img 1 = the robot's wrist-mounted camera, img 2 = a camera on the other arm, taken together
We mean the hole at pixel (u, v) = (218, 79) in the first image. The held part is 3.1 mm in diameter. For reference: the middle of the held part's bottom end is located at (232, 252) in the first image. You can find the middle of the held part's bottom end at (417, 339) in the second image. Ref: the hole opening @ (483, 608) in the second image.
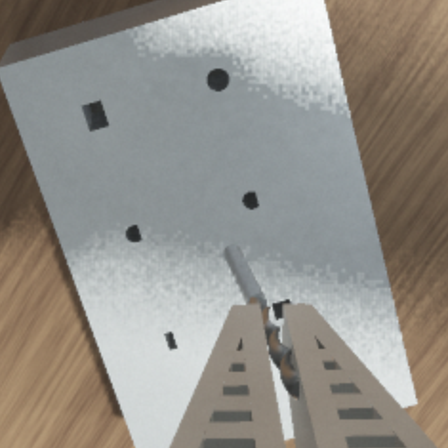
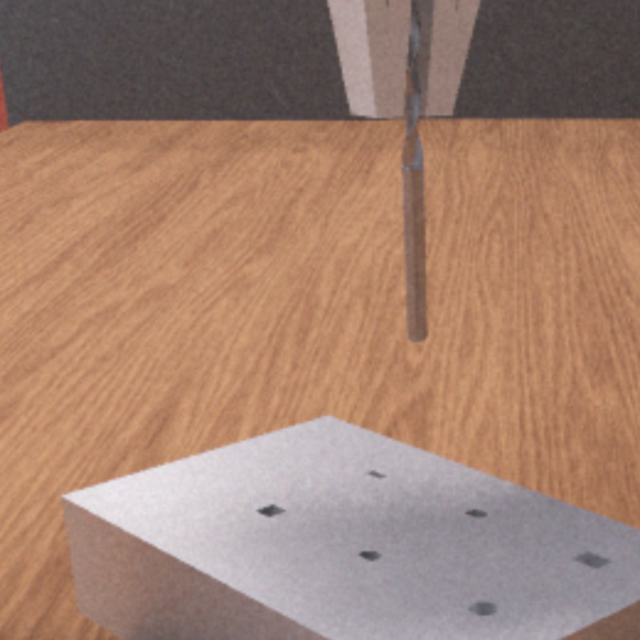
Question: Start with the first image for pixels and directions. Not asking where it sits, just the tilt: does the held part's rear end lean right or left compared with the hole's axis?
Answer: Right
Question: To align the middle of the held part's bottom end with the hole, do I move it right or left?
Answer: Right
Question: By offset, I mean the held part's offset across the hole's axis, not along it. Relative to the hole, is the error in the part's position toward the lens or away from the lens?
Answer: Away from the lens
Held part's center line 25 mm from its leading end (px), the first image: (257, 304)
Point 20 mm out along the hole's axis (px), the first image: (226, 105)
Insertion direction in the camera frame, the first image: [-0.06, -0.40, 0.92]
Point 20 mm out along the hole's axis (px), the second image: (489, 483)
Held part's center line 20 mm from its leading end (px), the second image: (413, 200)
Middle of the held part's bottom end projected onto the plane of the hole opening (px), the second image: (415, 554)
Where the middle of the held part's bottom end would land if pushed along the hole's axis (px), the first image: (218, 186)
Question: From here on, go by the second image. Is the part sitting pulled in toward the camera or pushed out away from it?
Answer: Pushed out away from the camera, 19.1 mm.
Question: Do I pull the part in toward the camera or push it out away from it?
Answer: Pull it in toward the camera, 19.1 mm.
